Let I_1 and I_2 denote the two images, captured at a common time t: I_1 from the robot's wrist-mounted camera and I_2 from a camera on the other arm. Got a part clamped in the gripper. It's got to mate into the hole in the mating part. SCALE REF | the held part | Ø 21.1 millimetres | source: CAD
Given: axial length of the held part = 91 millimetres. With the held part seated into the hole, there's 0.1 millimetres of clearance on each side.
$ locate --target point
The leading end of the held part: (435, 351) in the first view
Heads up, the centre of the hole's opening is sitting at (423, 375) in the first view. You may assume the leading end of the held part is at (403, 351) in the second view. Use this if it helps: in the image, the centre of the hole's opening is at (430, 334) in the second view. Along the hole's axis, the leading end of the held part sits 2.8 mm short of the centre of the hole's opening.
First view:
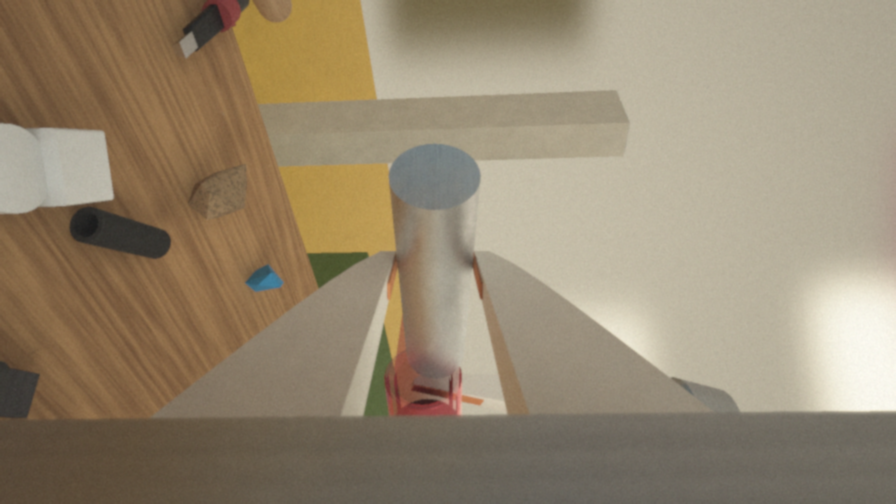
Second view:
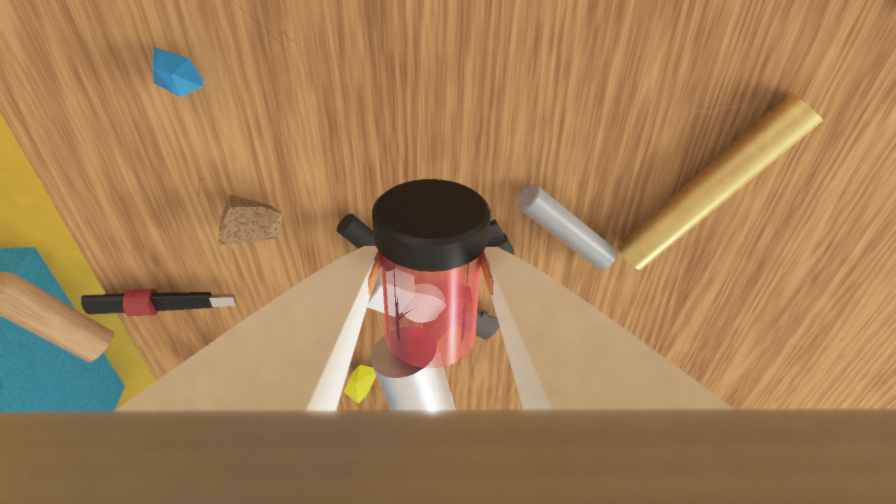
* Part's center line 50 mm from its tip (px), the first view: (435, 275)
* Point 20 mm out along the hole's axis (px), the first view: (420, 339)
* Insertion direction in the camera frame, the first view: [0.01, 0.75, 0.67]
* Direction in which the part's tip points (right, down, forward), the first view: [-0.02, 0.59, 0.80]
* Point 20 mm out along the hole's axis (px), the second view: (430, 375)
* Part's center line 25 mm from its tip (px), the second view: (420, 401)
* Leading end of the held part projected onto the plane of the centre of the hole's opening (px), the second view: (403, 344)
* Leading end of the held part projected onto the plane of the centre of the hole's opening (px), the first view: (435, 356)
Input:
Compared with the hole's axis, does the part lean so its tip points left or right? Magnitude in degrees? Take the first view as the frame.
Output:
Left, 1 degree
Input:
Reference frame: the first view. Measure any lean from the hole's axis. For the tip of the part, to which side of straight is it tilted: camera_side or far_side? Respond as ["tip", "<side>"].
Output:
["tip", "far_side"]
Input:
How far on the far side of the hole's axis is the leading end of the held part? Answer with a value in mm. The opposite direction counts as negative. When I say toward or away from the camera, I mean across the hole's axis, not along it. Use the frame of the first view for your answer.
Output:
+8
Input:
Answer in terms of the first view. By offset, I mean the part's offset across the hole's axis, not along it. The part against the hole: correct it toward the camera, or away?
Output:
toward the camera
